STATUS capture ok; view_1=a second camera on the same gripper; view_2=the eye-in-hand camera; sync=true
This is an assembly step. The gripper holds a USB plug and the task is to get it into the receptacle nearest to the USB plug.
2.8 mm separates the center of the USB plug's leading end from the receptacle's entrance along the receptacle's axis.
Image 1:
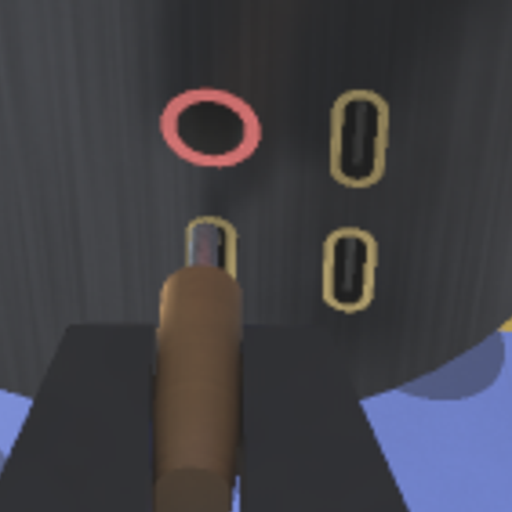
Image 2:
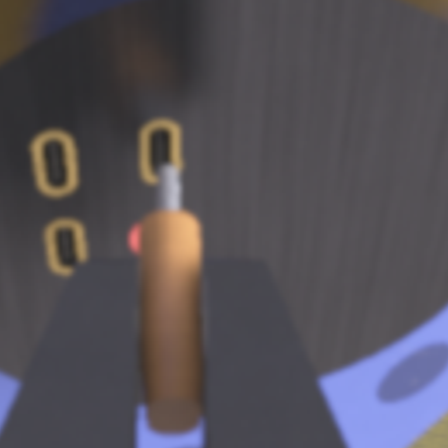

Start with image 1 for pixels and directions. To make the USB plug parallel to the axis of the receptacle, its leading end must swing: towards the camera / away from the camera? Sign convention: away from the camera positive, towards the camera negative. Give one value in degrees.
-6
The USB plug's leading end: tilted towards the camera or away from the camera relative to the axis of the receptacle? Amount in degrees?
away, 6 degrees
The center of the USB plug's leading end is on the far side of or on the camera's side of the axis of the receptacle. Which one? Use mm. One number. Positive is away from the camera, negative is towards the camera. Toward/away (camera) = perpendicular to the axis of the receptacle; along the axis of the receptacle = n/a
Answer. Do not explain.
-2.6
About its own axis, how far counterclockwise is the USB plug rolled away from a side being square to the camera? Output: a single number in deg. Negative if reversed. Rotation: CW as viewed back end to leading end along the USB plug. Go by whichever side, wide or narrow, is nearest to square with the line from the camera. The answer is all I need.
1
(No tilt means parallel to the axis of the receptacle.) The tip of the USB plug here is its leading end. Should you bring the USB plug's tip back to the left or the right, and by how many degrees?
The right, 5°
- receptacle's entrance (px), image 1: x=211, y=258
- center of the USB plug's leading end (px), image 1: x=204, y=258
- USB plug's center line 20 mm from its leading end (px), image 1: x=196, y=415
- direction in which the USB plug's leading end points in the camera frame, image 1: [0.04, -0.68, 0.73]
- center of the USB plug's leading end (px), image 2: x=166, y=186
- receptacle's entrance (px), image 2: x=160, y=152
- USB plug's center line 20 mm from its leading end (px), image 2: x=171, y=333
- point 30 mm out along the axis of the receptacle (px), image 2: x=197, y=364
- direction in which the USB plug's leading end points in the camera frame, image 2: [-0.02, -0.85, 0.52]
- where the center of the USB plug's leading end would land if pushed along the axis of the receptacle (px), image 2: x=163, y=168
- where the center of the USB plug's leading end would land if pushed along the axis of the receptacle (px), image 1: x=208, y=236
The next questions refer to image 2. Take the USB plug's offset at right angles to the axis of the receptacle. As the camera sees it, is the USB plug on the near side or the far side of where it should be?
the far side
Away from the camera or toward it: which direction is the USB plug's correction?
Toward the camera.
